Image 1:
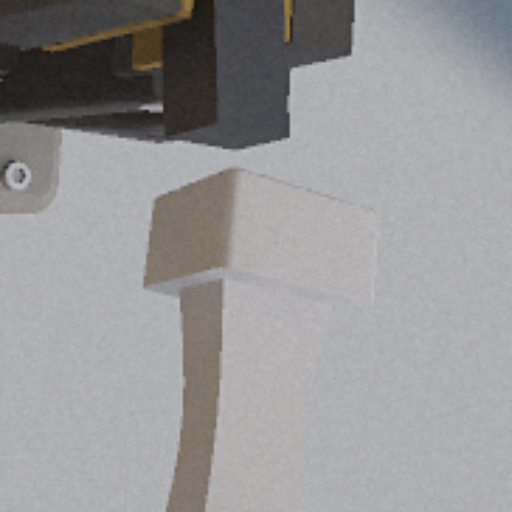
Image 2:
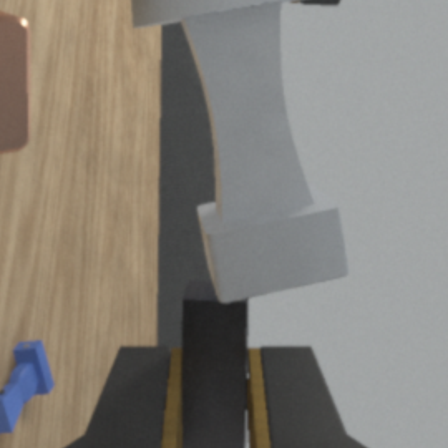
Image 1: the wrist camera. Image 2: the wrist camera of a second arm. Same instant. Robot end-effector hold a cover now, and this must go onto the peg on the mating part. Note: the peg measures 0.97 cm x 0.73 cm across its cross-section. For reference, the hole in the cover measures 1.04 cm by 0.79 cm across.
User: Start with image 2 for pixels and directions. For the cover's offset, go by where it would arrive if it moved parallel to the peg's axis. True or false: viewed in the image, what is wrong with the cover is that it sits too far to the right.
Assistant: True
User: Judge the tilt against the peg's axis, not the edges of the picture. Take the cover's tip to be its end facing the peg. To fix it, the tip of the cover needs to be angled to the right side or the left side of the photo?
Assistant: It needs to be angled to the left side.
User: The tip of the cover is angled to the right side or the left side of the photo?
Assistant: It is angled to the right side.
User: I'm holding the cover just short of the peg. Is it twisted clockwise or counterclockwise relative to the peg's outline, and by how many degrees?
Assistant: Counterclockwise, 12 degrees.
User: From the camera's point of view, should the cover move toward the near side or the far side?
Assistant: Toward the far side.
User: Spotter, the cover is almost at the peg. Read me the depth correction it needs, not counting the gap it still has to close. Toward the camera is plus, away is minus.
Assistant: -3.9 mm
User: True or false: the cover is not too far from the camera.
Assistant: True
